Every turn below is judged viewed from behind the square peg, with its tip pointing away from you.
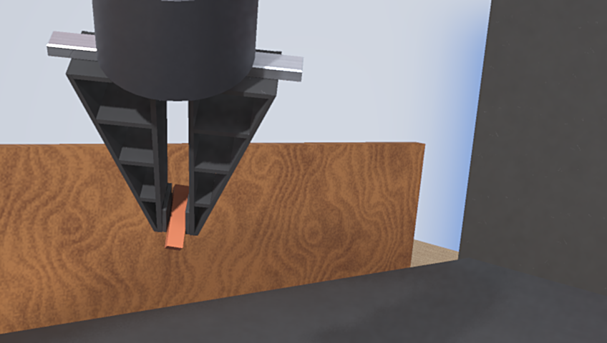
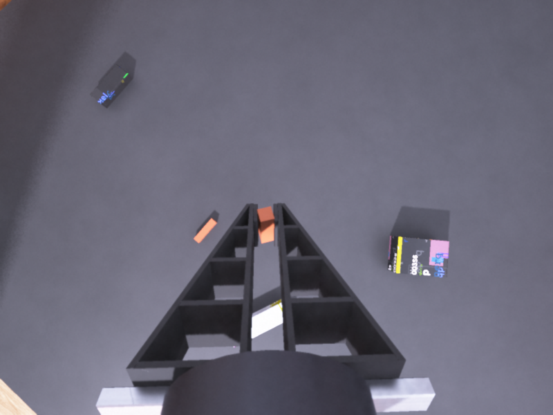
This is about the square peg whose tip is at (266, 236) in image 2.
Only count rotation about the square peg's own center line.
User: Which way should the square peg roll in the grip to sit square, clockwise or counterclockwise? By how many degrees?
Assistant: clockwise, 14°
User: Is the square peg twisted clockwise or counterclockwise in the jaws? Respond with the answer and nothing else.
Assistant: counterclockwise
